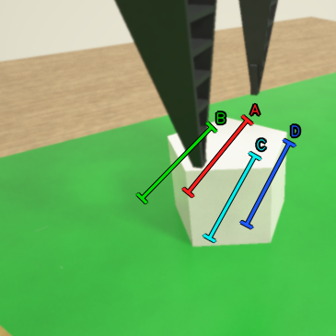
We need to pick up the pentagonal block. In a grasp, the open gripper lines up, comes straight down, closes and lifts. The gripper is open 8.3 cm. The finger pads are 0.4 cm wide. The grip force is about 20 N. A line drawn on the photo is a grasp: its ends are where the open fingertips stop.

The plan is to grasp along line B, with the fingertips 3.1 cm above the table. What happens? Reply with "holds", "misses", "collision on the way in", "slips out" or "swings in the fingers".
slips out
